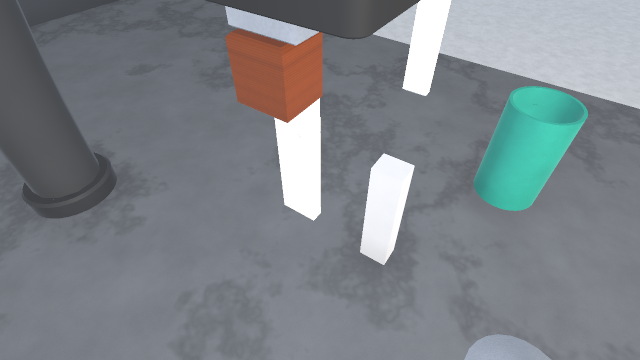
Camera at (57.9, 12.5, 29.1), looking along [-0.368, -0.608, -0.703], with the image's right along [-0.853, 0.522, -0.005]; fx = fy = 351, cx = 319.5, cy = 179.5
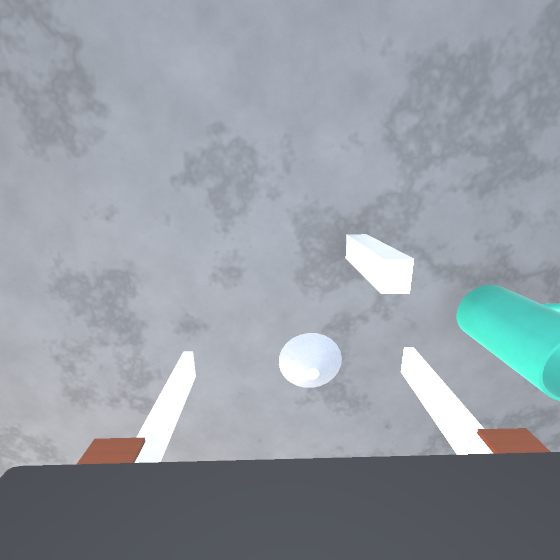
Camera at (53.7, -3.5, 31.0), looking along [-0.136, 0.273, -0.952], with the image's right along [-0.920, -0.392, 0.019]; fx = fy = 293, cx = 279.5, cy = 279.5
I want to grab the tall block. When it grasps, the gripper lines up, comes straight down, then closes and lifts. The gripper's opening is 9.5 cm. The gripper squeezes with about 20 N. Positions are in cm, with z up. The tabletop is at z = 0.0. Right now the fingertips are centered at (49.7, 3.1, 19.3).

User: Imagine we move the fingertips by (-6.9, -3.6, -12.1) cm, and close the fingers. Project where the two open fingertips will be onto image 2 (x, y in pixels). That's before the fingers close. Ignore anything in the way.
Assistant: (323, 273) and (433, 271)

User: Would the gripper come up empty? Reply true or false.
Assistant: false

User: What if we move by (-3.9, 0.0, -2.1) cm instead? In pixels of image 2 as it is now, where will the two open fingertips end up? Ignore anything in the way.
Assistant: (274, 364) and (447, 360)

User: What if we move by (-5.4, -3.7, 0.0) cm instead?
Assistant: (336, 335) and (545, 331)

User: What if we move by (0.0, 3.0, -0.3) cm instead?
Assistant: (178, 407) and (368, 402)

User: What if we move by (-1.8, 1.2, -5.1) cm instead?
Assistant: (237, 341) and (383, 338)
